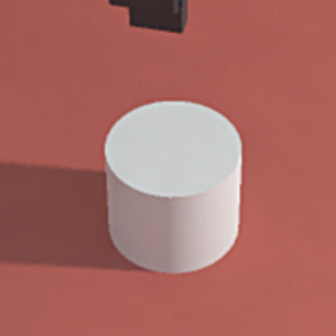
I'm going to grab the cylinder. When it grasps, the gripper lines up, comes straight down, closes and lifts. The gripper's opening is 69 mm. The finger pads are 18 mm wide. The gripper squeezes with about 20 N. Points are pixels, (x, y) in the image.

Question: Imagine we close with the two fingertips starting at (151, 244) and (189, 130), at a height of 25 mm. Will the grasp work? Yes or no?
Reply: Yes
